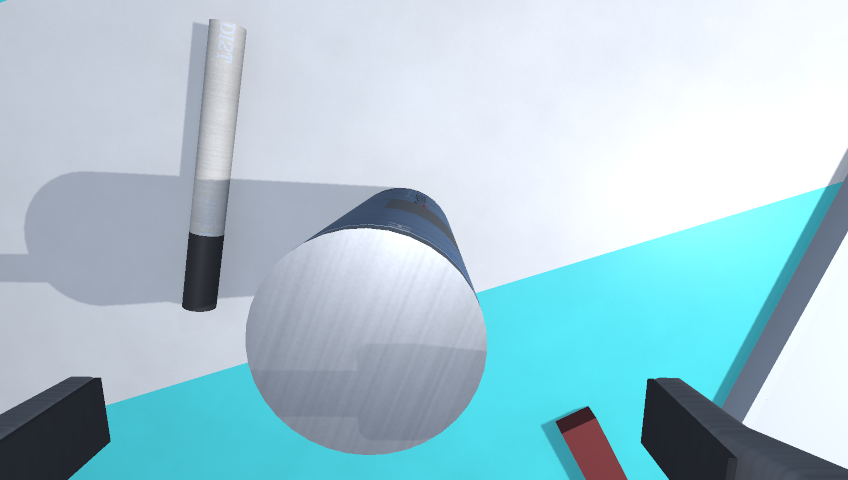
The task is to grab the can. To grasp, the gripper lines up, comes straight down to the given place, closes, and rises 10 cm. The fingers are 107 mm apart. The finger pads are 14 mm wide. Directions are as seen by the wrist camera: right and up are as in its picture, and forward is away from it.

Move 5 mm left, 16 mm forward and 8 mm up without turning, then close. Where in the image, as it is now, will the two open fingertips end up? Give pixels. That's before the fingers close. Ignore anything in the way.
(134, 348) and (586, 349)

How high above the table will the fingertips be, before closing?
127 mm

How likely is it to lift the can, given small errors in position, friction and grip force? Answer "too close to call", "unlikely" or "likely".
likely
